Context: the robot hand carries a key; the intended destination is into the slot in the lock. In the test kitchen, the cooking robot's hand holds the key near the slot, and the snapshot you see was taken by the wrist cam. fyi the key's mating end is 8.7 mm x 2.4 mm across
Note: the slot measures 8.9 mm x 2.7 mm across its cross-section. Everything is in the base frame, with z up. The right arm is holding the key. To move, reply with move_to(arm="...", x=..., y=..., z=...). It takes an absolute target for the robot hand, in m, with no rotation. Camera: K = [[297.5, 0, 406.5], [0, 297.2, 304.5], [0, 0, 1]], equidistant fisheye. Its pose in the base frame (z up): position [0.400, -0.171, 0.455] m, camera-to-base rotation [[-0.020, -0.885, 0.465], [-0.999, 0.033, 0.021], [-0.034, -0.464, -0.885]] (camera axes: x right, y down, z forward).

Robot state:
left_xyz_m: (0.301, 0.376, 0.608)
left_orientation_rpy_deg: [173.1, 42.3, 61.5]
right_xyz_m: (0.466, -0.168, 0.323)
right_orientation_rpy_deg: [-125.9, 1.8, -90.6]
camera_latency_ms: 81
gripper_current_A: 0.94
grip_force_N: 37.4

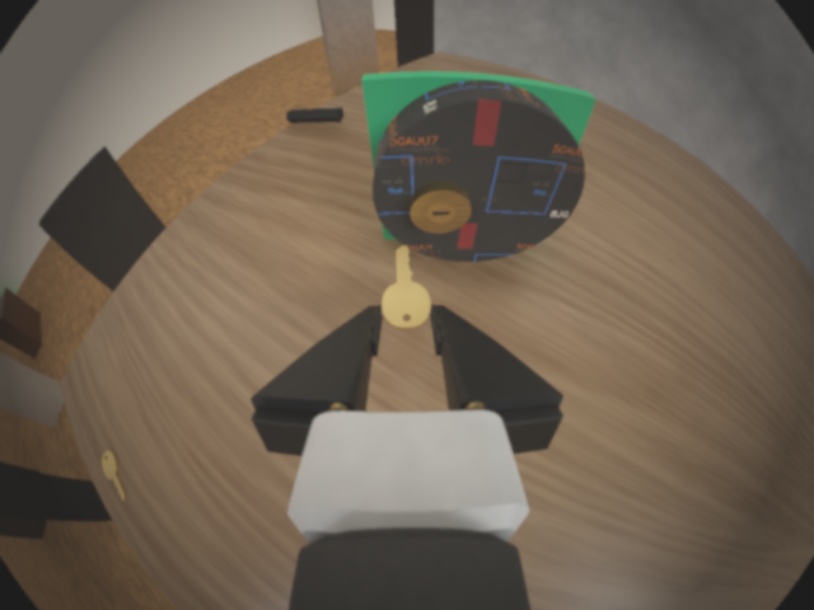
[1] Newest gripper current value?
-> 0.94 A

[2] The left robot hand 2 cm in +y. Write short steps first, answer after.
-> Now at (0.301, 0.376, 0.608)
Move by (0.000, 0.020, 0.000)
x: 0.301 + 0.000 = 0.301
y: 0.376 + 0.020 = 0.396
z: 0.608 + 0.000 = 0.608
So: move_to(arm="left", x=0.301, y=0.396, z=0.608)

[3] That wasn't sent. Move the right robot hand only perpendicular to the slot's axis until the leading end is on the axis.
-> move_to(arm="right", x=0.466, y=-0.188, z=0.338)
